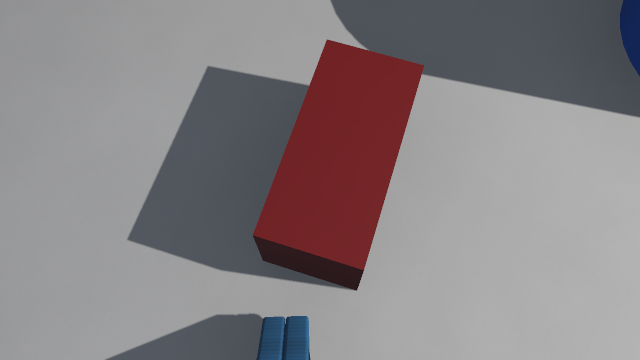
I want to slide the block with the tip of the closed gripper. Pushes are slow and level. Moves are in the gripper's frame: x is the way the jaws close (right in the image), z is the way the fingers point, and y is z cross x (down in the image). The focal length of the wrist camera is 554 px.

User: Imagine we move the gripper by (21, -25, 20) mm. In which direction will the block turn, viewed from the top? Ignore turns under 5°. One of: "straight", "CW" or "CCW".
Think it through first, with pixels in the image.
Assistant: The push goes from (286, 339) to (348, 240).
In the image, it goes mostly up.
The center of mass is at (341, 165). Projected to the push's height, it's at (340, 175).
The push's line passes right of the center of mass.
Pushing up, right of the center of mass, turns it counterclockwise.
Answer: CCW

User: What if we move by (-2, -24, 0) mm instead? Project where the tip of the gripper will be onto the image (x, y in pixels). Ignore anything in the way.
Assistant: (276, 273)

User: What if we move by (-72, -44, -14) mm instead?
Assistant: (14, 236)

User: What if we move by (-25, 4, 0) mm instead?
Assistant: (209, 352)

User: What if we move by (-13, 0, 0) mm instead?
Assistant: (245, 341)
